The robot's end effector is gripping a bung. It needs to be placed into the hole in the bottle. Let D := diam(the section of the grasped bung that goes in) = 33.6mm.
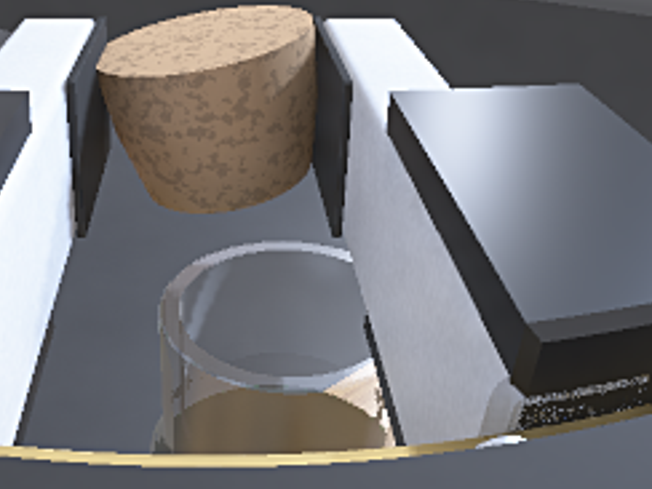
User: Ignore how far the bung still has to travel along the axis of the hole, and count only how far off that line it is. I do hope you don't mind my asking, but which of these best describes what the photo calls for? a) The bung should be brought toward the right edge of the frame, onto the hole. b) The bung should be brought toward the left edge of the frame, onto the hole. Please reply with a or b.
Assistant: a

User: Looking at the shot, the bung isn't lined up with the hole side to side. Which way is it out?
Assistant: Left

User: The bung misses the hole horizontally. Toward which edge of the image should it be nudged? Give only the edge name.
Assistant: right

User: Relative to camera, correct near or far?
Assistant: Near

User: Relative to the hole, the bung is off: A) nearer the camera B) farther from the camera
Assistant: B

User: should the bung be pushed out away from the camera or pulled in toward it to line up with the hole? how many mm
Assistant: pulled in toward the camera, 16.3 mm

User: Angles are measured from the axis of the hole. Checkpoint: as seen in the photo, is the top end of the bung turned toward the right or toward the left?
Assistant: left

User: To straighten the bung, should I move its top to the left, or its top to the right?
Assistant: Top to the right
